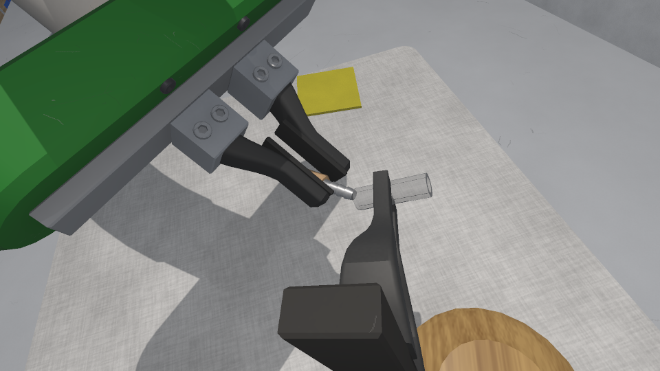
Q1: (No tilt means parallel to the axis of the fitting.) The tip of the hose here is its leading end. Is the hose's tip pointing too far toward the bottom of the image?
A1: Yes
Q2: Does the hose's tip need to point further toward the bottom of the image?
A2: No
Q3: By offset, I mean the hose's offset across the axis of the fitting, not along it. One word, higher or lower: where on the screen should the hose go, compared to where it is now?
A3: higher
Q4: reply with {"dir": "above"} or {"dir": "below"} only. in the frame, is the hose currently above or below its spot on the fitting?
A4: {"dir": "below"}
